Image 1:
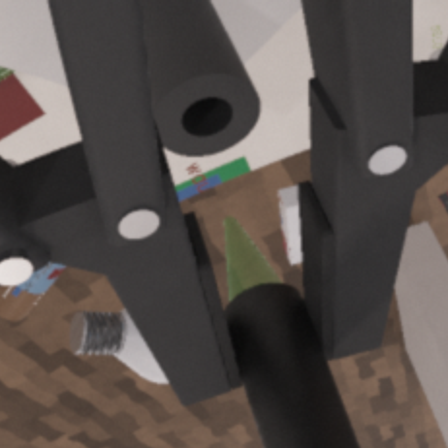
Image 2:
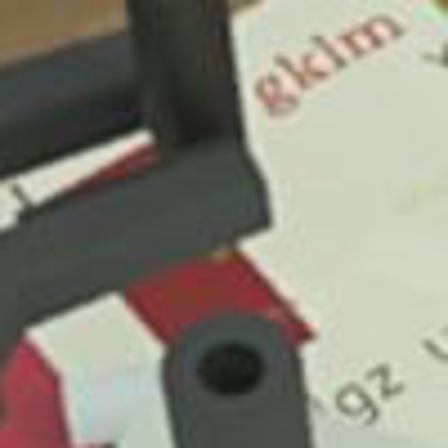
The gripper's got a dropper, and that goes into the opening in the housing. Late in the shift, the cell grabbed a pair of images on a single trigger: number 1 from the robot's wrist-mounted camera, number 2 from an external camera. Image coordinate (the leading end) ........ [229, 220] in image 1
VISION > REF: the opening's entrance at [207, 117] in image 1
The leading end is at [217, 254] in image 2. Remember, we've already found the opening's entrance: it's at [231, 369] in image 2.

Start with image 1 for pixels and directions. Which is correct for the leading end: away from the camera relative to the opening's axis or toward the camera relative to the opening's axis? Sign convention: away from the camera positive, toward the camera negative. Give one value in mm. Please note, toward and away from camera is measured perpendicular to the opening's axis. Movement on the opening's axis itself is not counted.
-0.5

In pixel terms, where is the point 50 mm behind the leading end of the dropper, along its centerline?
[306, 433]

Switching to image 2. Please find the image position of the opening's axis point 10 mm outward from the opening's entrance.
[225, 333]

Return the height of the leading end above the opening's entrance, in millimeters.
34.3 mm

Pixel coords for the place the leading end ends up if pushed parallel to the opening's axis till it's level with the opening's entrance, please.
[238, 383]

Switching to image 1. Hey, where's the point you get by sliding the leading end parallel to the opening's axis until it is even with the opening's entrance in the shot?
[193, 120]
